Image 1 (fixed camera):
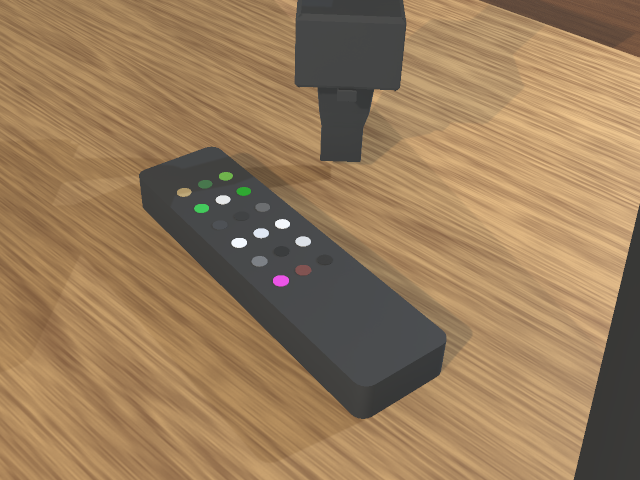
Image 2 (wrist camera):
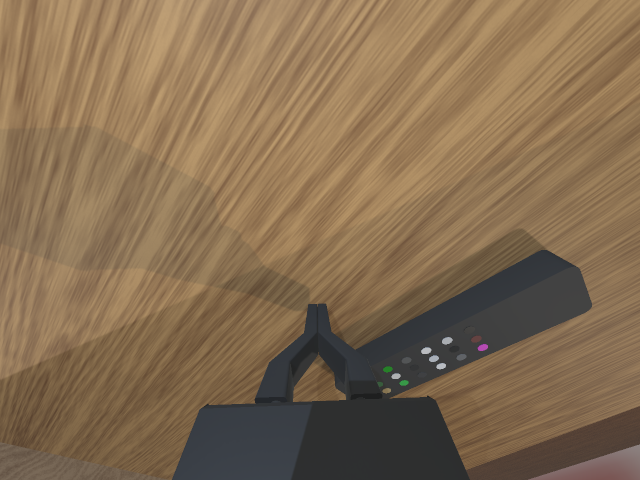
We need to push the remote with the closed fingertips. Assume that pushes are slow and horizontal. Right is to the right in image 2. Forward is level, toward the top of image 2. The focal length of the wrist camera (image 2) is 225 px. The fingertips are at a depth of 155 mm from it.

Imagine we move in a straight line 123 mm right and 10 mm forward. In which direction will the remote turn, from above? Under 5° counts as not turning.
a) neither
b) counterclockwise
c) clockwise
c

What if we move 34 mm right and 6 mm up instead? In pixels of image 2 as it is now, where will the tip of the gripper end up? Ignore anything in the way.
(368, 321)

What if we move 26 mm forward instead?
(317, 285)

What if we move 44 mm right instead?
(381, 314)

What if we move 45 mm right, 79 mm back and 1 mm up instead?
(370, 382)

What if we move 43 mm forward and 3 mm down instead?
(317, 260)
